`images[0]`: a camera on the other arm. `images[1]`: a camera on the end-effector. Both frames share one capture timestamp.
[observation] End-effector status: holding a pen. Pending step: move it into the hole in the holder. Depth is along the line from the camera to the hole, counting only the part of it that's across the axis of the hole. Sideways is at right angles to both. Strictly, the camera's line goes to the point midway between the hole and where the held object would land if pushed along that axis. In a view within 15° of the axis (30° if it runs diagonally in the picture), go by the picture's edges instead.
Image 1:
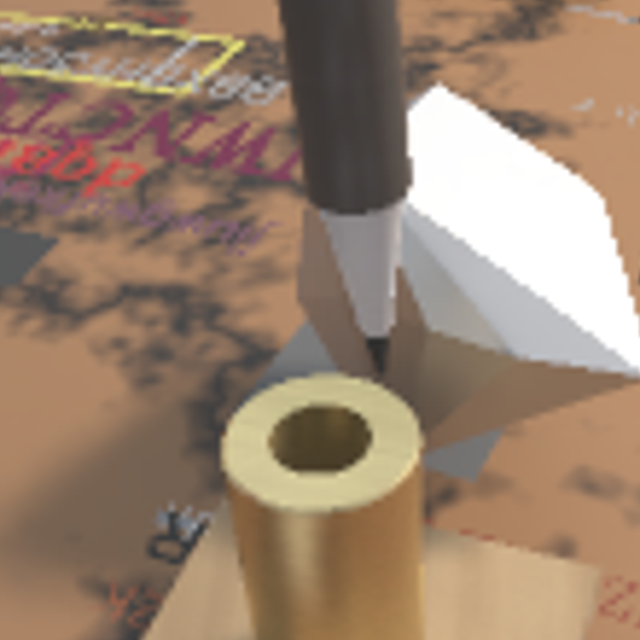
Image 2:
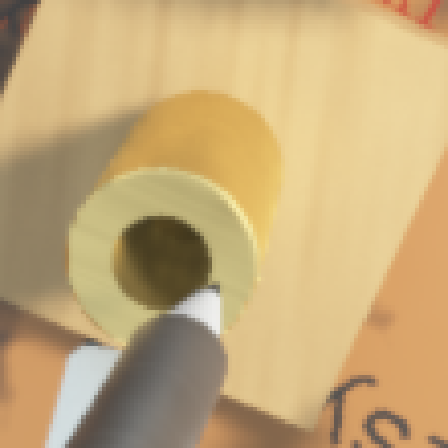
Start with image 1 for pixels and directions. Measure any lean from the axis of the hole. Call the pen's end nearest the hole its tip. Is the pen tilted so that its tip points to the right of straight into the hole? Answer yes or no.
yes

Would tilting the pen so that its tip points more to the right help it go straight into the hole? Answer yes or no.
no

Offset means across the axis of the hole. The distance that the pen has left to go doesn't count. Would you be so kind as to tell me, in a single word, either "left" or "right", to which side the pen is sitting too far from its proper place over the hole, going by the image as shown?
right

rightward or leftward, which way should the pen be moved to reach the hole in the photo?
leftward

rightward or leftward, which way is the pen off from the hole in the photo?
rightward
